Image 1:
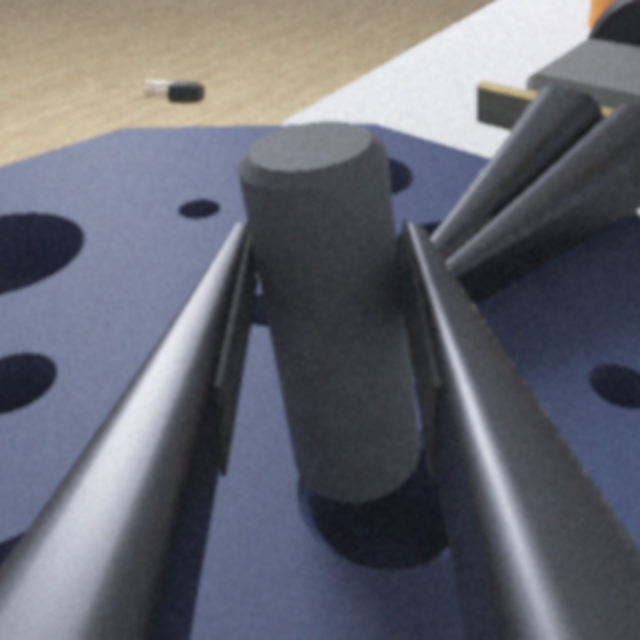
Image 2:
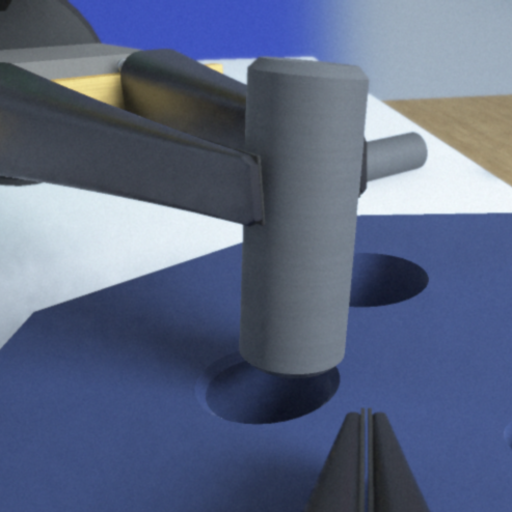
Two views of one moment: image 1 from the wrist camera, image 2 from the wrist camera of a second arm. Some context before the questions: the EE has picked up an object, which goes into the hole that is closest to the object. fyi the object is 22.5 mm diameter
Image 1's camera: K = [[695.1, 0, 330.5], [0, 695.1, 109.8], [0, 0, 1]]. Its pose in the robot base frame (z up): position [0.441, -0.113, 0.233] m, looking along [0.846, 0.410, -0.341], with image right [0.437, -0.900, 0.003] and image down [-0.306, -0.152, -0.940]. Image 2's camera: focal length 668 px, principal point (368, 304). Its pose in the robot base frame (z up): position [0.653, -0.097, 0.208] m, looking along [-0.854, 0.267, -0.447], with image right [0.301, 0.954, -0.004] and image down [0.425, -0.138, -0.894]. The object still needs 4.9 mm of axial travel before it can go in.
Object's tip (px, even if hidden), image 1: (358, 455)
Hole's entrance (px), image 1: (385, 488)
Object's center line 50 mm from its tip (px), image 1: (319, 207)
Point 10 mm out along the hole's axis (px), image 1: (386, 445)
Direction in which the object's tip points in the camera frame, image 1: [0.13, 0.93, 0.34]
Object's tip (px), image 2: (291, 358)
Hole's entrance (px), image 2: (268, 380)
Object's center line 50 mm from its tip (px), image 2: (305, 121)
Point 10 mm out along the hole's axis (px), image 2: (265, 341)
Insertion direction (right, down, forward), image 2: [0.00, 0.89, 0.45]
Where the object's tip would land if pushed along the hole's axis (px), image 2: (293, 377)
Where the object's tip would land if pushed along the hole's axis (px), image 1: (357, 476)
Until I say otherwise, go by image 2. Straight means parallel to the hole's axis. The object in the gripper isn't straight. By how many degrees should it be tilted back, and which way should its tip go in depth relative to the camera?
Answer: 4°, tip away from the camera
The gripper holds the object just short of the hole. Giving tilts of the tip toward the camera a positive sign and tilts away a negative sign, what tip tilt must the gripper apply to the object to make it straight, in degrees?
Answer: -4°
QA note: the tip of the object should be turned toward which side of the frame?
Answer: Right
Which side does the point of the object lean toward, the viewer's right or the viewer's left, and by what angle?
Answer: The viewer's left, 6°
